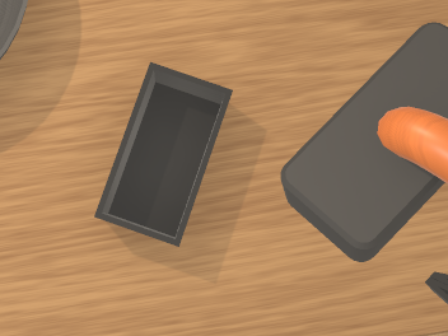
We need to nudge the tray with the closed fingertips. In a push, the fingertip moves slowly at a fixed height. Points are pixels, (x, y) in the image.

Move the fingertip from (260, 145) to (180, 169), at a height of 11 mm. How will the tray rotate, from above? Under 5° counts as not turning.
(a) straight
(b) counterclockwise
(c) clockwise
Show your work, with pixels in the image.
In the image, it goes mostly left.
The center of mass is at (164, 156).
The push's line passes below the center of mass.
Pushing left, below the center of mass, turns it clockwise.
Answer: c
